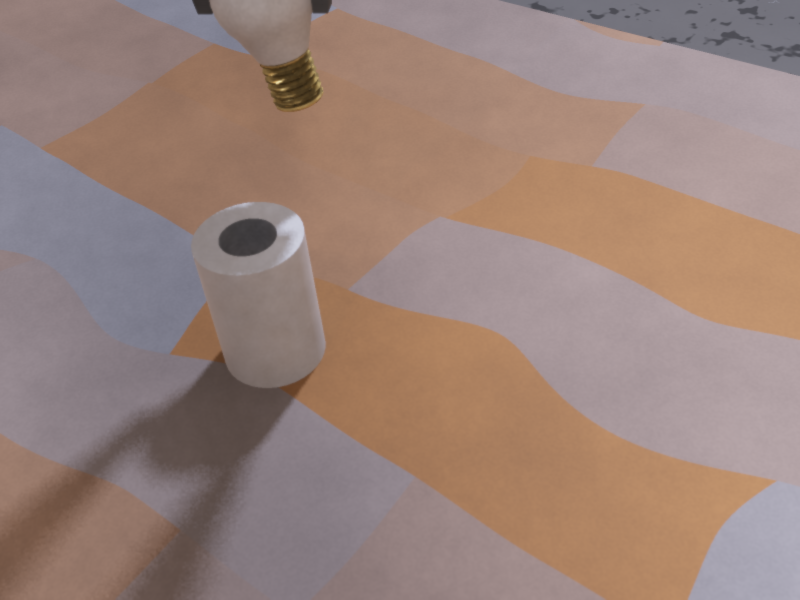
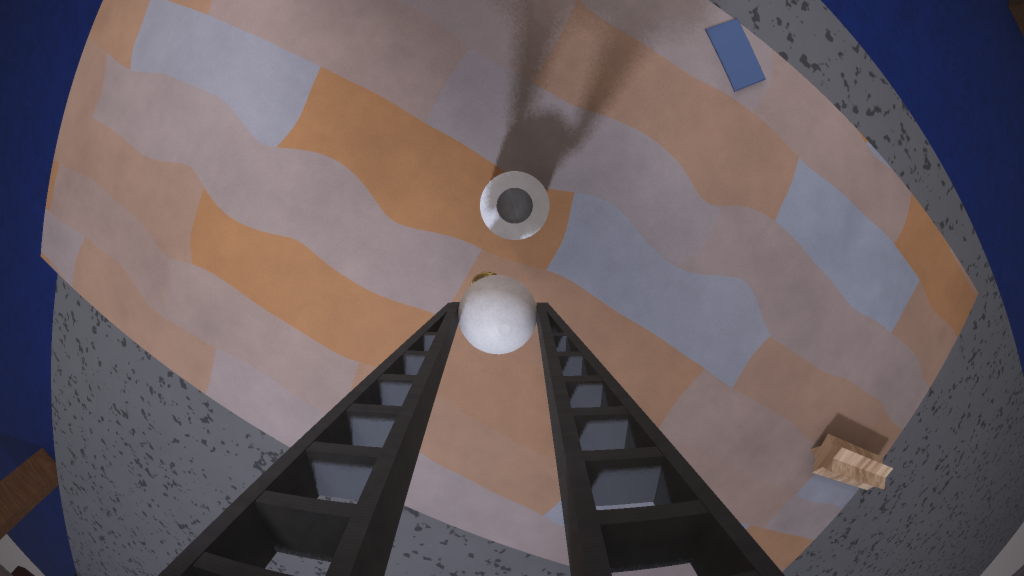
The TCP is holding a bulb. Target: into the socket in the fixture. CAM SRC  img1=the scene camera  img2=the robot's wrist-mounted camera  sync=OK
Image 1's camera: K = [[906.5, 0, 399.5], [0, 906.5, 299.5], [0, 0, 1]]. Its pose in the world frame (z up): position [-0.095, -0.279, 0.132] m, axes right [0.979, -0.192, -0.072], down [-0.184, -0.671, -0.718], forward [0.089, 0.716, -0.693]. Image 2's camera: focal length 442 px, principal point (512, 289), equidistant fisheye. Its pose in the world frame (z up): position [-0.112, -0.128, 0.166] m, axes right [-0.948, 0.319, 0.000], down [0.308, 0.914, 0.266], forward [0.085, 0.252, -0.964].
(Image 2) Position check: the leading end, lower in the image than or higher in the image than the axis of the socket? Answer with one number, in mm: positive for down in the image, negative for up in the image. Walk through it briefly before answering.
Leading end at (486, 287), socket at (514, 205)
Gap along the axis ≈ 19.9 mm
Pushed straight in, it lands at (489, 273)
Its miss has a component of 68.3 px down in the image
Scale that way ≈ 2.63 px/mm
Offset = 68.3 / 2.63 = 26.0 mm
So: 26.0

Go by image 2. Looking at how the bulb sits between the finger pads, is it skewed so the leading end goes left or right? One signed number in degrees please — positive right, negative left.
-10

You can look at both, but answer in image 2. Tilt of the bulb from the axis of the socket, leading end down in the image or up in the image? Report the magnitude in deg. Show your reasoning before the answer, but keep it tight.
Leading end at (486, 287)
30 mm back along its center line: (499, 319)
If it were straight, that would be at (480, 316)
The difference has a component of 4.2 px down in the image
At about 3.44 px/mm, that's 4.2 / 3.44 = 1.2 mm
Its tail end leans asin(1.2 / 30) = 2° that way, so its leading end points up in the image
So: 2° up

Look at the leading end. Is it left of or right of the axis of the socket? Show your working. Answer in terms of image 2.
Leading end at (486, 287), socket at (514, 205)
Gap along the axis ≈ 19.9 mm
Pushed straight in, it lands at (489, 273)
Its miss has a component of 25.7 px left
Scale that way ≈ 2.67 px/mm
Offset = 25.7 / 2.67 = 9.6 mm
So: Left

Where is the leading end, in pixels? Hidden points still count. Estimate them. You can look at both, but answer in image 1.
(299, 99)

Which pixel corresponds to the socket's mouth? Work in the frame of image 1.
(247, 237)

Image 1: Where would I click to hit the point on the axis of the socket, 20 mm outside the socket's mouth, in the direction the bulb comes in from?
(229, 164)

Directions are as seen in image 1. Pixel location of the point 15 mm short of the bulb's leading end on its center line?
(278, 39)

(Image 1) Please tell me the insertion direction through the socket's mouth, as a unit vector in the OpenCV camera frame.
[0.07, 0.72, 0.69]

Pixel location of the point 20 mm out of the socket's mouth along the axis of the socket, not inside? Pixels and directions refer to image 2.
(515, 210)

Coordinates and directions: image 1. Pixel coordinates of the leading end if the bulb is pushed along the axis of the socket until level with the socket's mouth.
(311, 169)
